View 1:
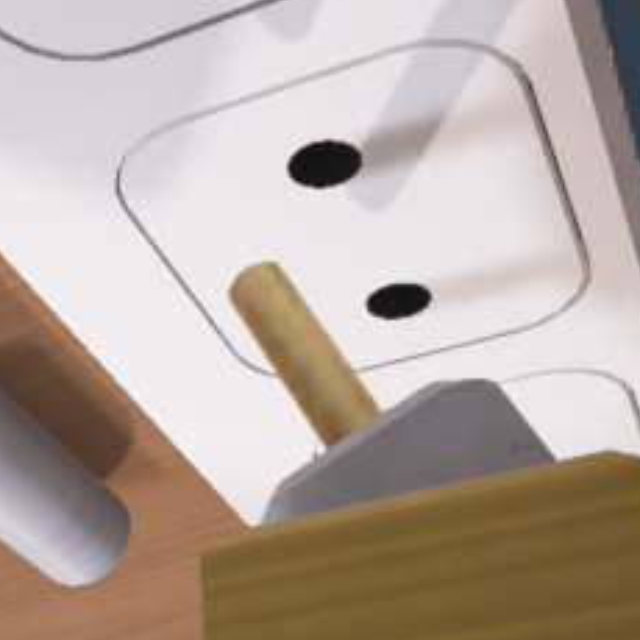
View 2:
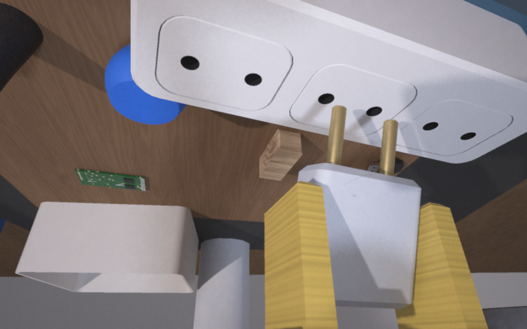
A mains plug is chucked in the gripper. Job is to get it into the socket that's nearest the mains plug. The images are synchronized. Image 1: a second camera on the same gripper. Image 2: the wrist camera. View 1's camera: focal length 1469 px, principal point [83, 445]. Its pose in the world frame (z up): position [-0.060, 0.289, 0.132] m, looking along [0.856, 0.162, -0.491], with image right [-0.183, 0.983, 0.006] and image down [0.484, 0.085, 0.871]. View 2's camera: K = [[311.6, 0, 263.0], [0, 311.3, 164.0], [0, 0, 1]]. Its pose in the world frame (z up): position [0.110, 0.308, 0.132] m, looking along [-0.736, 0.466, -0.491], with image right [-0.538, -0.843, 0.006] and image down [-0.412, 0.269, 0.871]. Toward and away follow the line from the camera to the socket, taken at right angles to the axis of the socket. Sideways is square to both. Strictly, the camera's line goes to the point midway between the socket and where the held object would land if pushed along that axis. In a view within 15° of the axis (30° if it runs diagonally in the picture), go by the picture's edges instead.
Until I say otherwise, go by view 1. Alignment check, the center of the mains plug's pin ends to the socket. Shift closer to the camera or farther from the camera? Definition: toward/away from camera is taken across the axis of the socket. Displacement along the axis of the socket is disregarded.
Closer

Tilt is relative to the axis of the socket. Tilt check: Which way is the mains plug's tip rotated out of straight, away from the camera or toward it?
The tip is rotated 6° away from the camera.

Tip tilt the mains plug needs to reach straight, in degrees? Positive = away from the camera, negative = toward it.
-6°

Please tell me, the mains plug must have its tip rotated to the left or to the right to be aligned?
To the right.

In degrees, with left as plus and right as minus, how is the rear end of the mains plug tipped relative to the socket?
-23°

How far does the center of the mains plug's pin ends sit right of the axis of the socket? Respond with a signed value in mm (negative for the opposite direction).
-5.8

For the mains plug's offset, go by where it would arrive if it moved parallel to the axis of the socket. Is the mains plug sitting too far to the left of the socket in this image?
Yes
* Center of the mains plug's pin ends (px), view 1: [297, 346]
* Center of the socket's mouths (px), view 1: [363, 237]
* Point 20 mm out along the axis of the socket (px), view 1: [392, 466]
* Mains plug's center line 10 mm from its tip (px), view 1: [361, 440]
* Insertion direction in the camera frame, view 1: [-0.01, -0.87, 0.49]
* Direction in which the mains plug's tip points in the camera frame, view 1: [-0.37, -0.71, 0.60]
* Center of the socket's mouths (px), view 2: [350, 105]
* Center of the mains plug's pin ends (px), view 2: [366, 114]
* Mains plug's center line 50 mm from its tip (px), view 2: [348, 280]
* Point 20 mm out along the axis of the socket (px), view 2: [360, 156]
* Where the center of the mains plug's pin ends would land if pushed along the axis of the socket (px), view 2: [361, 94]
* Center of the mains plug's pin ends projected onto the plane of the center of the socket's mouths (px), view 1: [289, 257]
